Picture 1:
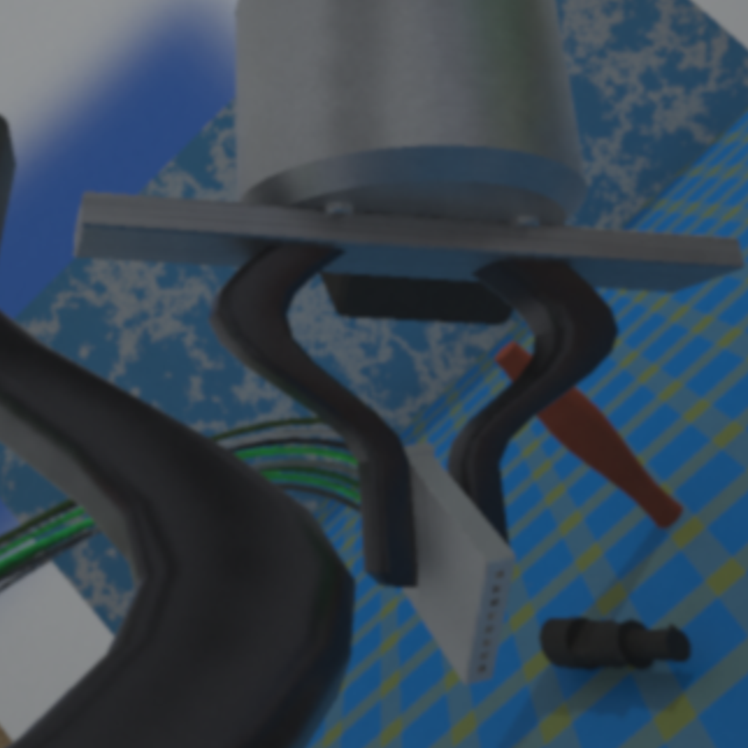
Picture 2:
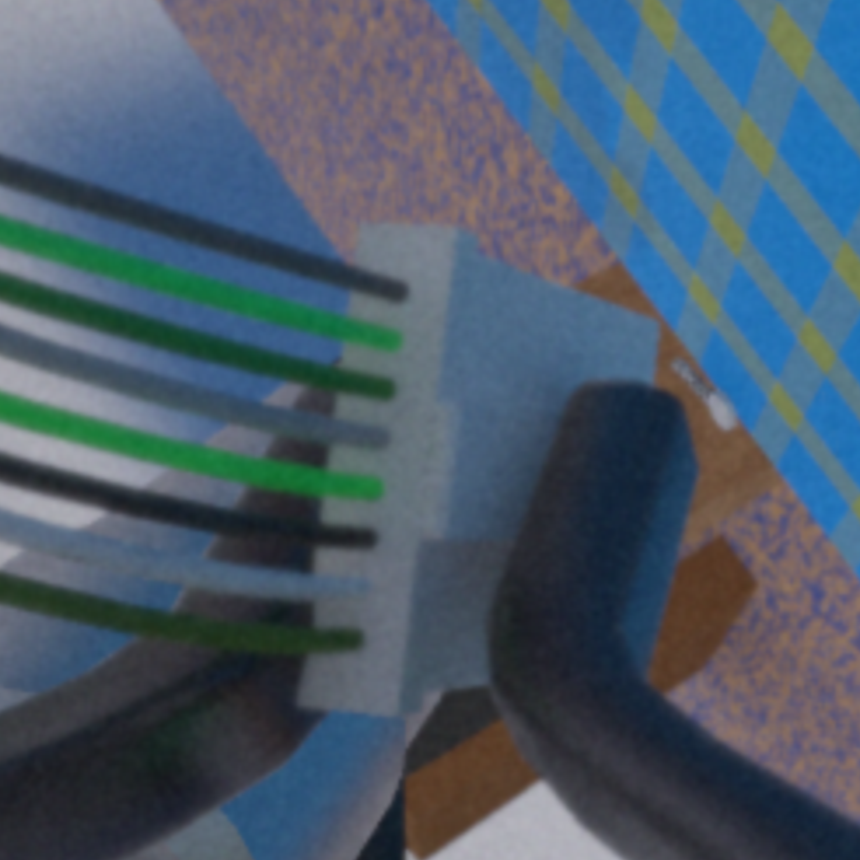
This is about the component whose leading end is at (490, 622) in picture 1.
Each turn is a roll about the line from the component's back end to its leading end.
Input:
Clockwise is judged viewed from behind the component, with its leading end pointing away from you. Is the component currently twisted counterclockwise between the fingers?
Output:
No
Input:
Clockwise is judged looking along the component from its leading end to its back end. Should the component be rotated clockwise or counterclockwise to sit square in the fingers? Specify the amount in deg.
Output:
Clockwise, 5°
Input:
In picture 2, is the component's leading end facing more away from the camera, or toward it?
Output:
Away
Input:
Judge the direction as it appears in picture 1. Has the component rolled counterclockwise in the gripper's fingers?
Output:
Yes
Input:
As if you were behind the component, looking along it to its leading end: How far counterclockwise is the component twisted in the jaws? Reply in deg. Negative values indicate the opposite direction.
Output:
-5
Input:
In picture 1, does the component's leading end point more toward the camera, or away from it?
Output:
Toward
